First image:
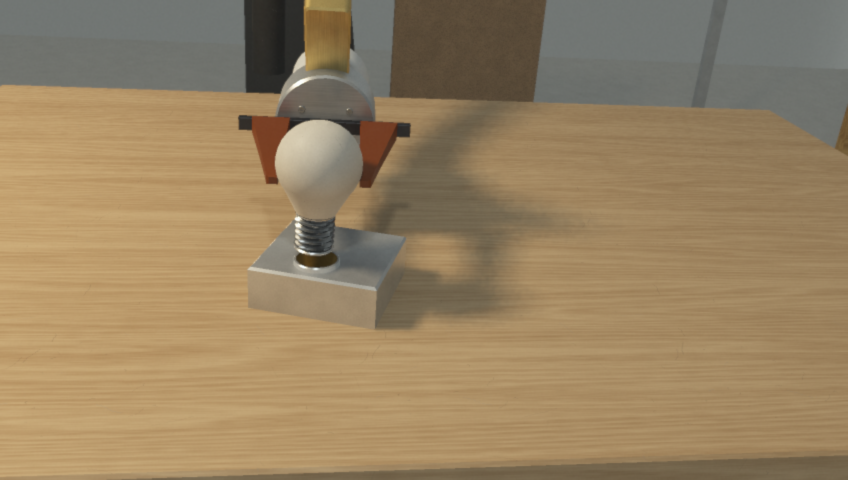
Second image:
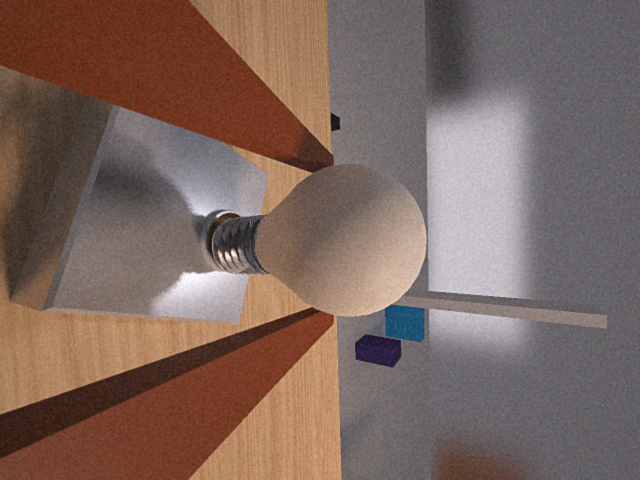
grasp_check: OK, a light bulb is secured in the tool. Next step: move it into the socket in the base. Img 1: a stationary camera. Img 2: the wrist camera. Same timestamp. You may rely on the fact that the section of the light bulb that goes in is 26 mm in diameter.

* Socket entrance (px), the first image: (316, 258)
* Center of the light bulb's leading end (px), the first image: (313, 247)
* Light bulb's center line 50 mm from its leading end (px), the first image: (318, 175)
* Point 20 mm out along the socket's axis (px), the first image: (317, 230)
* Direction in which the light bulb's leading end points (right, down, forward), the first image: [-0.12, 0.89, 0.43]
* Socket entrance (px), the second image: (231, 240)
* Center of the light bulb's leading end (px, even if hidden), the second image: (233, 246)
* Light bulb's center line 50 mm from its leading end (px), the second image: (328, 241)
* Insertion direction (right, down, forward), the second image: [-0.85, 0.00, 0.52]
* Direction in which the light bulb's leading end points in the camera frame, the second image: [-0.86, 0.05, 0.51]
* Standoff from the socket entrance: 5.4 mm
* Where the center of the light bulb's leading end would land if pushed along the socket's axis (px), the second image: (224, 246)
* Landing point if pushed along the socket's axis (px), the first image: (313, 255)

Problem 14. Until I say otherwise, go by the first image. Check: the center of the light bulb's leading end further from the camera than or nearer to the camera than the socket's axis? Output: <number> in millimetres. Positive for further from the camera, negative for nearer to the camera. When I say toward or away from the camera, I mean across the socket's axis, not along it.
4.3

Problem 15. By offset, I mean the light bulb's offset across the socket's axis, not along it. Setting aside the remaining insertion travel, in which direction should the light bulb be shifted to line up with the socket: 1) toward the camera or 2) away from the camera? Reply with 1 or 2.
1

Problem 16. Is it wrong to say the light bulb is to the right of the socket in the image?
Yes

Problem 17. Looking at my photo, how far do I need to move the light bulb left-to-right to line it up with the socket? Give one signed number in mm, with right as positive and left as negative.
+2.2 mm

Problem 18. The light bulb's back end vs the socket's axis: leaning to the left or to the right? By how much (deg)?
Right, 3°

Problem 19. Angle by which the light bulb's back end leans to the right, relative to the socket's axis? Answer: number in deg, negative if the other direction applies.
3

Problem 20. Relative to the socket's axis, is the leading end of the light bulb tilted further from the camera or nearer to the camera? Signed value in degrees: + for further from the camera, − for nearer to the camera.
1

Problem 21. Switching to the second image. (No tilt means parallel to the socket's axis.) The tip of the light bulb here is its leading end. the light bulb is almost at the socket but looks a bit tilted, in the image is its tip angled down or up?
its tip is angled down.

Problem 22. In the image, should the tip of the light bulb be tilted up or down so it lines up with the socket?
up
